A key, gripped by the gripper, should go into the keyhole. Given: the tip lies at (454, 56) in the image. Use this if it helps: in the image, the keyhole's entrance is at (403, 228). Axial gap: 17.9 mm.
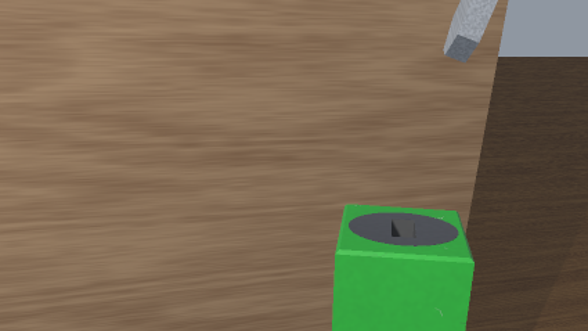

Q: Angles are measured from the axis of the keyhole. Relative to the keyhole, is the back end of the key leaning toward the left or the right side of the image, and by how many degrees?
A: Toward the right side, 17.5 degrees
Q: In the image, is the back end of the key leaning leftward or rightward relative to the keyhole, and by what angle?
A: Rightward, 17.5°
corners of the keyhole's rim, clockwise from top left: (391, 219), (414, 220), (416, 238), (391, 236)
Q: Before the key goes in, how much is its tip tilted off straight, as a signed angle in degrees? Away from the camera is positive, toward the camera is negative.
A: +11.4°
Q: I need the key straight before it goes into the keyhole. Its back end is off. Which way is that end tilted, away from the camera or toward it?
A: Toward the camera.
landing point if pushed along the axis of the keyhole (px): (436, 214)
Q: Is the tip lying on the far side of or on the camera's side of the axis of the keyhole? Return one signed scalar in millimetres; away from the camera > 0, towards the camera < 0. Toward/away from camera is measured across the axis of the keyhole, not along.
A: +7.1
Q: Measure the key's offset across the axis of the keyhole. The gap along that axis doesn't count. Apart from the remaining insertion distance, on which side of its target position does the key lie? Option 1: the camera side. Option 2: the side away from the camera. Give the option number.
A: 2
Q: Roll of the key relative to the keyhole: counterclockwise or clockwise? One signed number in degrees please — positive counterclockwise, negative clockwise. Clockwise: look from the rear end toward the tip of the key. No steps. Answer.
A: +3.1
